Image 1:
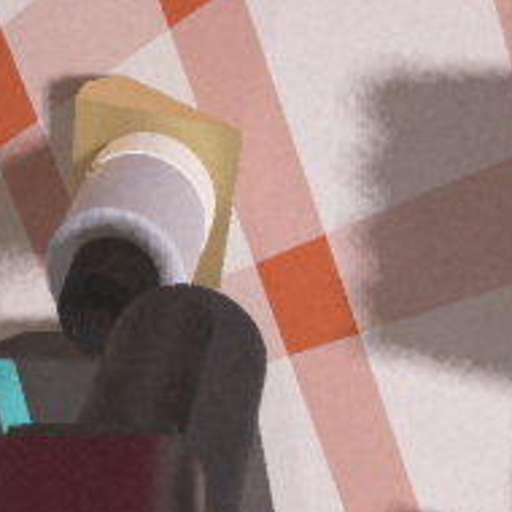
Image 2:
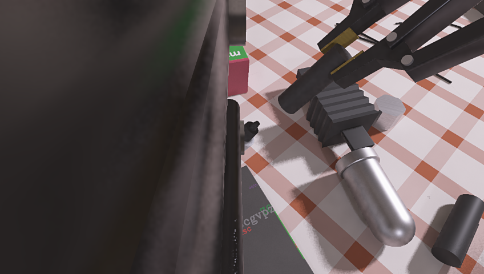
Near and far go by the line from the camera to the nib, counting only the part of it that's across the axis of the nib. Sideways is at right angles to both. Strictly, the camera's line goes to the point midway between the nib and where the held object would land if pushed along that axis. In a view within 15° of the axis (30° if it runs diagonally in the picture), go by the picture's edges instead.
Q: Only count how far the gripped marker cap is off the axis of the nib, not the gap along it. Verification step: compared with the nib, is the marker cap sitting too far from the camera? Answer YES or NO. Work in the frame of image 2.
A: YES
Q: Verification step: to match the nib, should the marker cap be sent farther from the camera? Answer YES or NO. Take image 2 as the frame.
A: NO
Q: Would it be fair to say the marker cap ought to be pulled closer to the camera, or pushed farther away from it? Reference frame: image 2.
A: pulled
